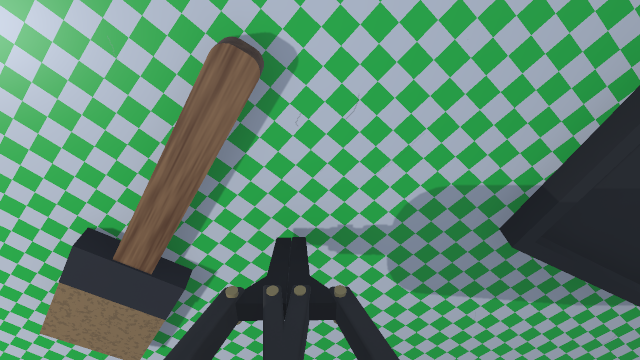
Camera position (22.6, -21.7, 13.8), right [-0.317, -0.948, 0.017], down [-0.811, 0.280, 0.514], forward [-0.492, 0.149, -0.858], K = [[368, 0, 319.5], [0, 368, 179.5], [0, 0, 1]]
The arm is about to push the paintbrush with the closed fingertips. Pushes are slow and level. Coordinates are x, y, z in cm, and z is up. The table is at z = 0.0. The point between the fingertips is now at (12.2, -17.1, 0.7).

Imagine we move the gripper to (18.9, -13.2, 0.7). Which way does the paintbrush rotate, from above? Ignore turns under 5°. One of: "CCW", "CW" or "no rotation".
CCW

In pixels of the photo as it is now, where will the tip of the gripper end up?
(136, 147)

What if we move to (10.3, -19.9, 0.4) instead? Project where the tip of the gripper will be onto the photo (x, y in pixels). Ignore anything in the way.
(359, 255)

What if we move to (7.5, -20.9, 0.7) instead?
(394, 293)

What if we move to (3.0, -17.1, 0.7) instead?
(347, 359)
